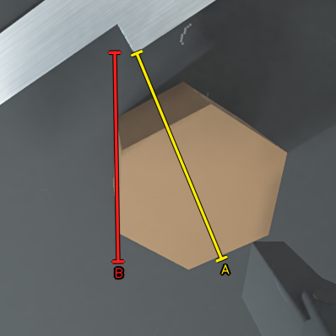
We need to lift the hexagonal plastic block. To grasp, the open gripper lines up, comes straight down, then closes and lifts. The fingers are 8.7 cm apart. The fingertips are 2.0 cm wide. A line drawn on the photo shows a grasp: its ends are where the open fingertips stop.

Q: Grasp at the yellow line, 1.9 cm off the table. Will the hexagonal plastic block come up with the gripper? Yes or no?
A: Yes
